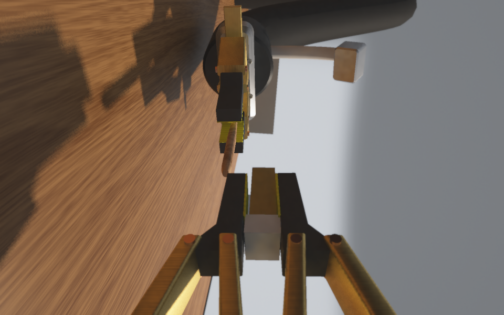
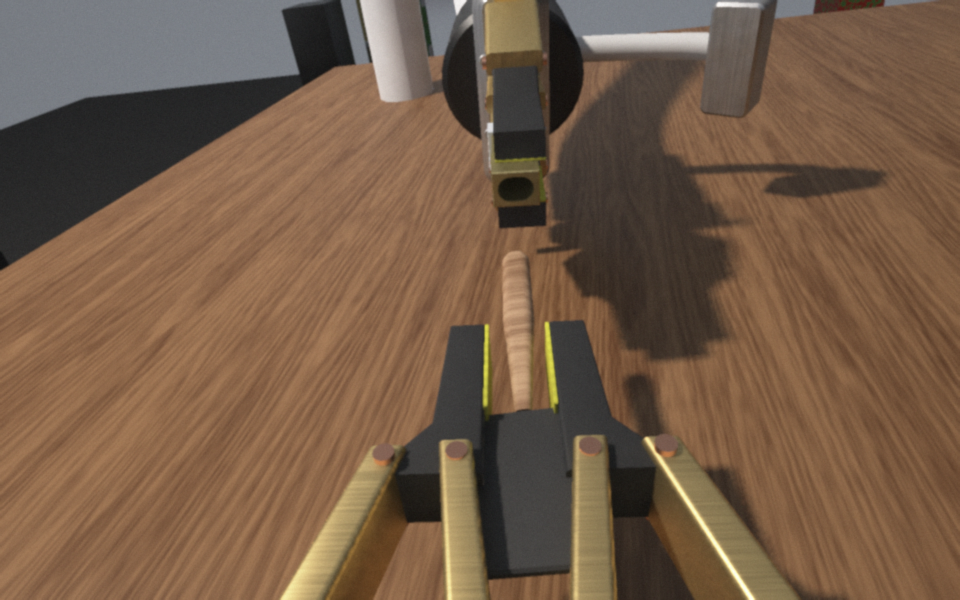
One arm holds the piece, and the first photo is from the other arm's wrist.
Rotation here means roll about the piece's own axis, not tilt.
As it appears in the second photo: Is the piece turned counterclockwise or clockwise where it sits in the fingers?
Counterclockwise

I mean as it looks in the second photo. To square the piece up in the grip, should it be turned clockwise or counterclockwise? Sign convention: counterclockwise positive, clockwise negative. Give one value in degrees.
-6

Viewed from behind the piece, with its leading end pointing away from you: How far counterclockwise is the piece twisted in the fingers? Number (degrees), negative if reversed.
6
